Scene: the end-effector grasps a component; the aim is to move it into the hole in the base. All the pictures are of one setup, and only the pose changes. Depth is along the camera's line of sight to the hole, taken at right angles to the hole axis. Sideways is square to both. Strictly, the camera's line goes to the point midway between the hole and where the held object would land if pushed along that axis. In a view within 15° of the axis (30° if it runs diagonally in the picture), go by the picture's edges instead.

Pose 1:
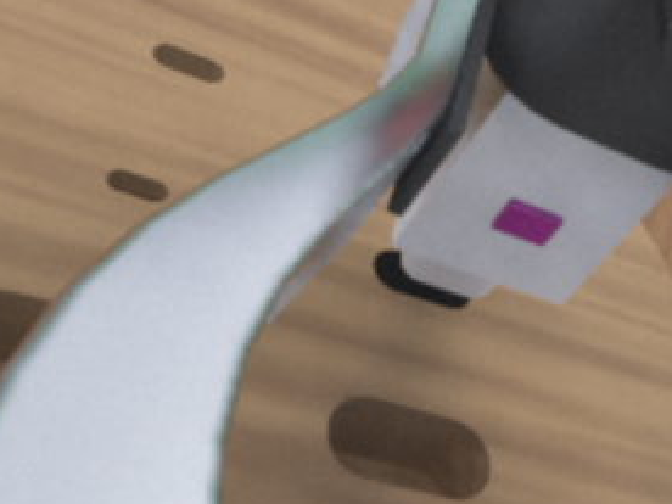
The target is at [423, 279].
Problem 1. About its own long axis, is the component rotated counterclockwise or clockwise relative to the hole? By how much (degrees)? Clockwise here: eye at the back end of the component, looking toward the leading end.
1.4 deg clockwise
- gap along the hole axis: 5.3 mm

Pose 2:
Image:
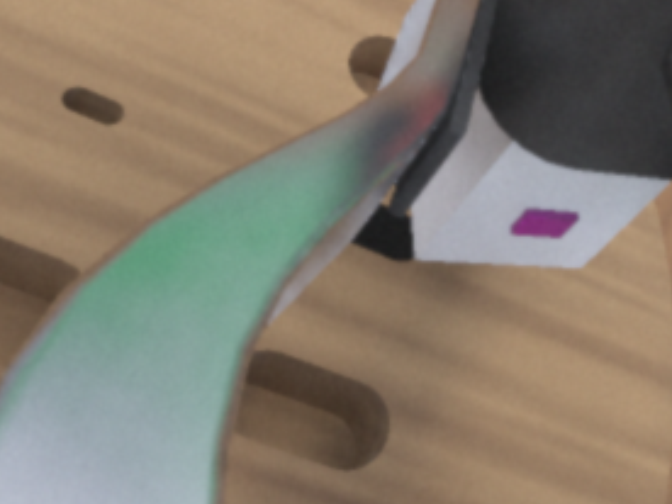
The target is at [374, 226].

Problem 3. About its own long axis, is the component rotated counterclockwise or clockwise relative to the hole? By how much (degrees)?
20.1 deg counterclockwise
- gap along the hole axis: 3.7 mm

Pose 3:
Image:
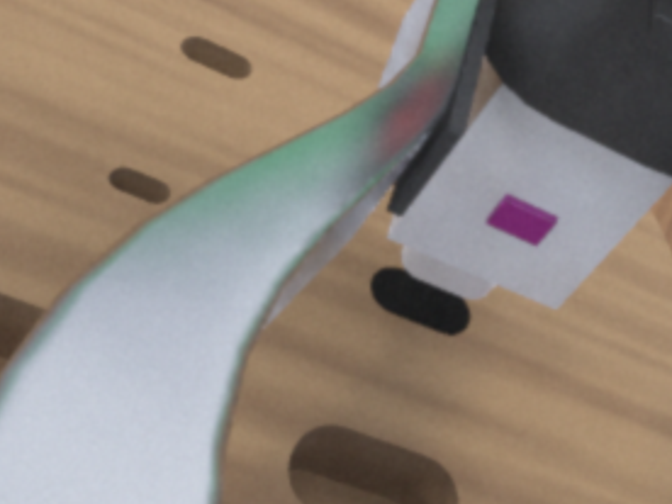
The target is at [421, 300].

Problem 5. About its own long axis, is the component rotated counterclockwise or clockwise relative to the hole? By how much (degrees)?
0.0 deg
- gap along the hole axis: 5.4 mm

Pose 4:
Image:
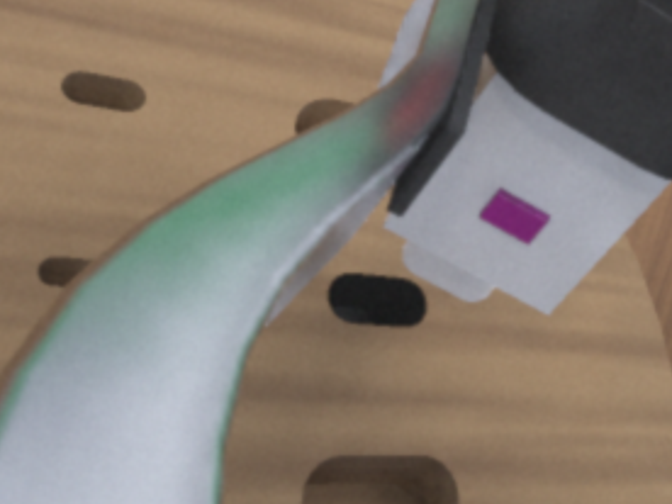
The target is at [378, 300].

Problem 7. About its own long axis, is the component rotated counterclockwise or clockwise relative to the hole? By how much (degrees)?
25.7 deg clockwise
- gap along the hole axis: 11.4 mm

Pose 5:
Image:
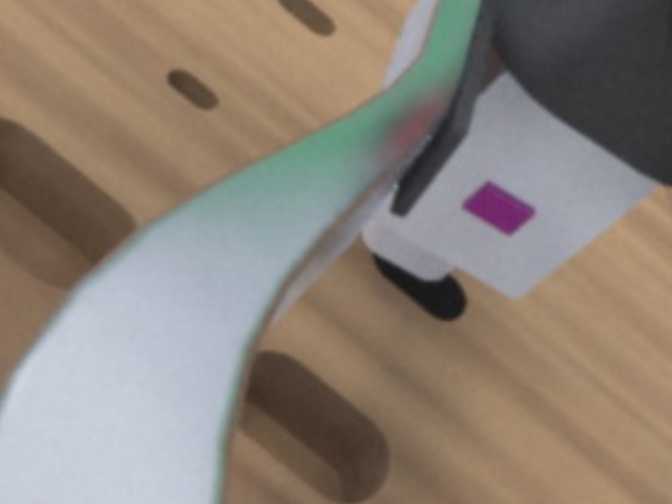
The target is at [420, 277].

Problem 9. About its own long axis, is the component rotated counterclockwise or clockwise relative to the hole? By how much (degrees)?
18.4 deg counterclockwise
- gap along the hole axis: 1.7 mm
